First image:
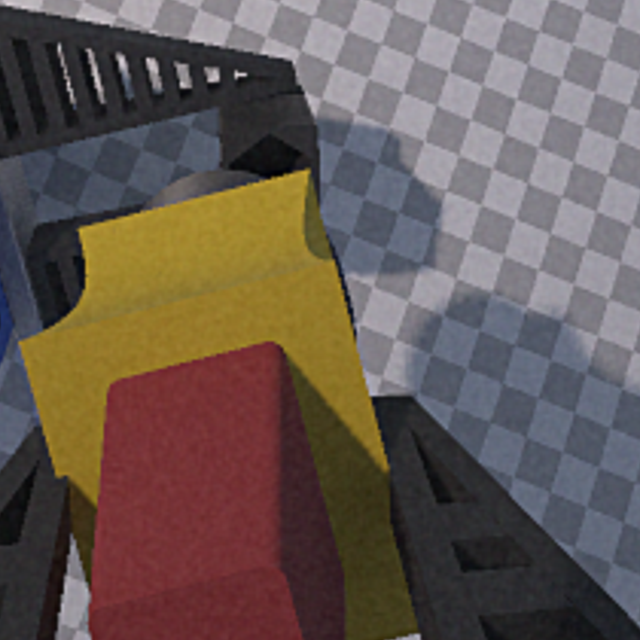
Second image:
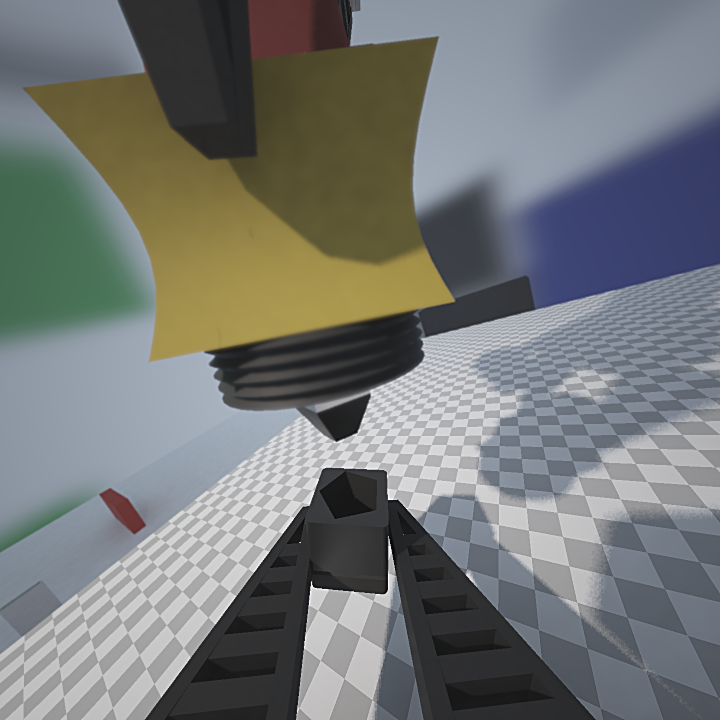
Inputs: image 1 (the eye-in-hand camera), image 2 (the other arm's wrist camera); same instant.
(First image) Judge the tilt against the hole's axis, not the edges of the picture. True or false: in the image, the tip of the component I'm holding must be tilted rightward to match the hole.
False
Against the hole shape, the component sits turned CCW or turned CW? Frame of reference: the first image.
CCW
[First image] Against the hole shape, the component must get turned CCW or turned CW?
CW
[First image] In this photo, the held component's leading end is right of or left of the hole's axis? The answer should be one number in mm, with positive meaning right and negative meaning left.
-9
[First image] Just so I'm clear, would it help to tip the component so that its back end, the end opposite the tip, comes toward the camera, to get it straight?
No
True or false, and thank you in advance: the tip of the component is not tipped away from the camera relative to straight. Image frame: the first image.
False
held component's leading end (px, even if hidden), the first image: (232, 251)
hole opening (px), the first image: (270, 174)
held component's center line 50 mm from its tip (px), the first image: (226, 478)
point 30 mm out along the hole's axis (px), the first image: (289, 263)
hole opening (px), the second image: (350, 492)
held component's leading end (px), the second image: (341, 430)
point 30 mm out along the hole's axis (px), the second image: (346, 395)
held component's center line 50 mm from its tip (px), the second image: (279, 166)
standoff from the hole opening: 25 mm
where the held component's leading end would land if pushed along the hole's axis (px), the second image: (346, 521)
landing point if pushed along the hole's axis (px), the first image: (225, 177)
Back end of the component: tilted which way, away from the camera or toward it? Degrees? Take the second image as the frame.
Toward the camera, 2°
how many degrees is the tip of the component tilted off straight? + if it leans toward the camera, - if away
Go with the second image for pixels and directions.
-2°
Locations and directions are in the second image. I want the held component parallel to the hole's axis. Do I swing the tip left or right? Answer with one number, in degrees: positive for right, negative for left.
-9
